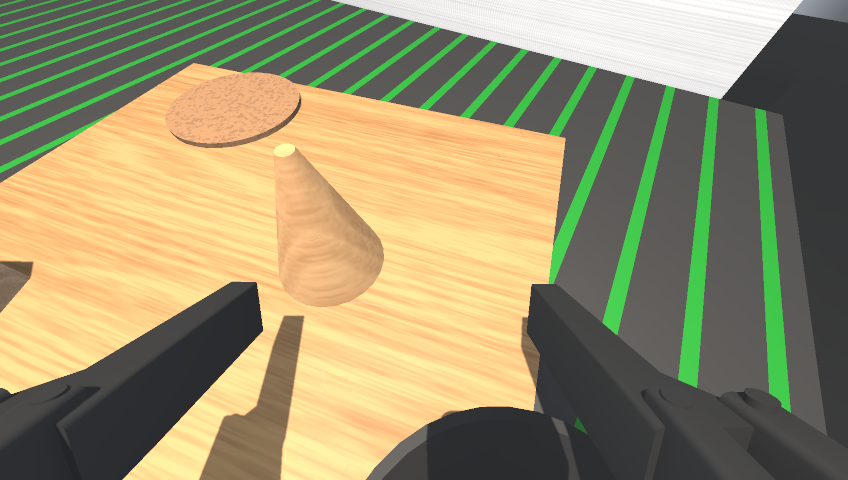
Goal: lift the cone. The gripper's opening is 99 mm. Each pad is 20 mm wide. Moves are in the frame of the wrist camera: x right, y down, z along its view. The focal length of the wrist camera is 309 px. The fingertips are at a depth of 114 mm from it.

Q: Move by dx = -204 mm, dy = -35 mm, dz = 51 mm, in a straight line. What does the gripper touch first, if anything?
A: The cone

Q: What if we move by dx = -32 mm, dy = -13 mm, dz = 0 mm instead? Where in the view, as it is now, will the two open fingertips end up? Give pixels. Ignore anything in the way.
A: (174, 271) and (443, 273)

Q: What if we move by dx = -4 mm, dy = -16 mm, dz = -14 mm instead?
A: (226, 267) and (532, 269)

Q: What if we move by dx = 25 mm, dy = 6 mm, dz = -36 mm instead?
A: (284, 360) and (675, 363)
